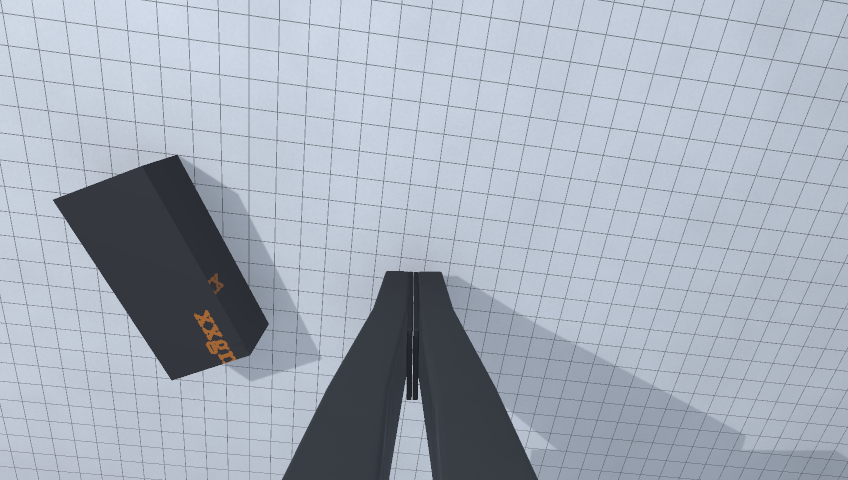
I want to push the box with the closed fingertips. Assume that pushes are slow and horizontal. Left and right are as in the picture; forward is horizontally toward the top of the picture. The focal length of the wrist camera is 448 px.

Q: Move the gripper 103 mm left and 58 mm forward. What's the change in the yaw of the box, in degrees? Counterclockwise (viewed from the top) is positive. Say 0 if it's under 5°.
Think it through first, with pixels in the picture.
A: The push goes from (413, 301) to (73, 132).
In the picture, it goes mostly left.
The center of mass is at (174, 269). Projected to the push's height, it's at (180, 265).
The push's line passes above the center of mass.
Pushing left, above the center of mass, turns it counterclockwise.
Answer: 32
